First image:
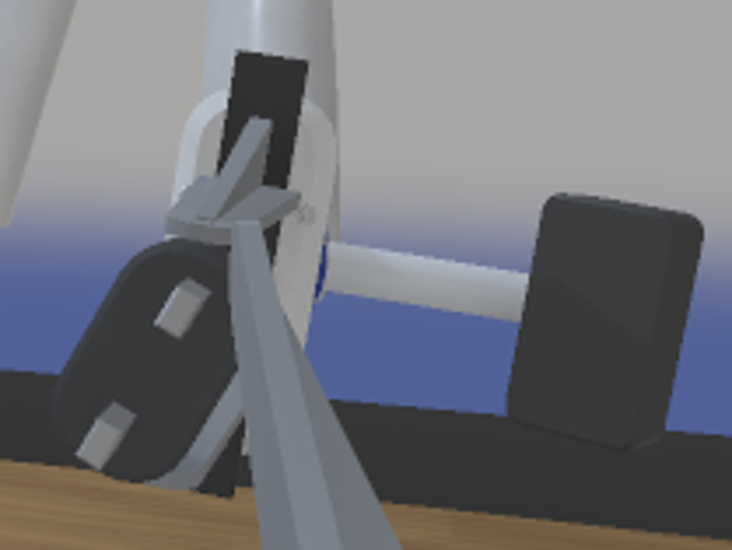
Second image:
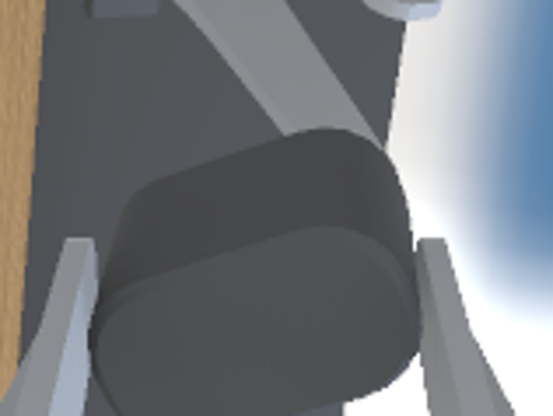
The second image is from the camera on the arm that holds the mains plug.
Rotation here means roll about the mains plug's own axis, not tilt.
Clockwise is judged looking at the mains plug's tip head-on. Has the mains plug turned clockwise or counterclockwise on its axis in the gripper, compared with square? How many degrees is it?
Clockwise, 21°
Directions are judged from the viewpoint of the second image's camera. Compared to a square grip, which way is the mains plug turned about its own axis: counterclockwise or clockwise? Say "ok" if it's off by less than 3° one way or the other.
Counterclockwise
